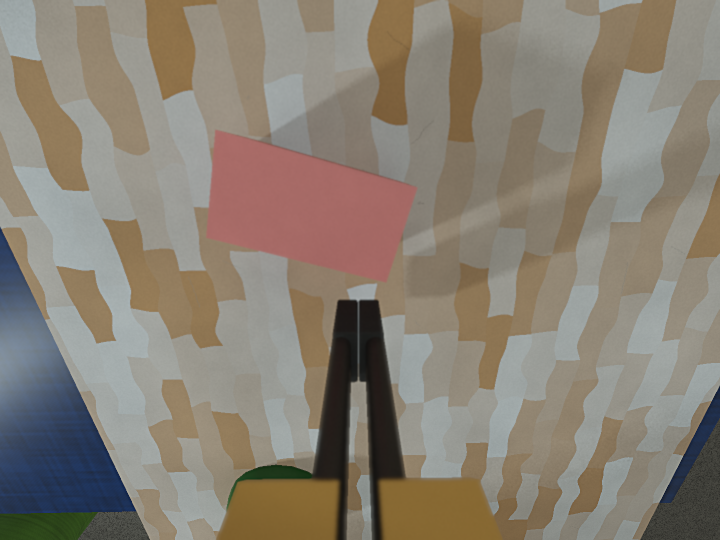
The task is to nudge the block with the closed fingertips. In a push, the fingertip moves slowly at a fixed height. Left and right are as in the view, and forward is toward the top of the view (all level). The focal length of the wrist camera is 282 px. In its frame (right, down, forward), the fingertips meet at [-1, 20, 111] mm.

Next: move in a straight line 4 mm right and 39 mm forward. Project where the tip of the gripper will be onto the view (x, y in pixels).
[370, 222]

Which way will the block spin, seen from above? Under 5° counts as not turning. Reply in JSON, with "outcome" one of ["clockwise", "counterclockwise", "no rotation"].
{"outcome": "counterclockwise"}

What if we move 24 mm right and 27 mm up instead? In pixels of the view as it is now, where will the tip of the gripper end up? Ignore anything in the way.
[438, 366]

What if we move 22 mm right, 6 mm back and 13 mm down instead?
[407, 318]

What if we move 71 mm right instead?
[537, 320]
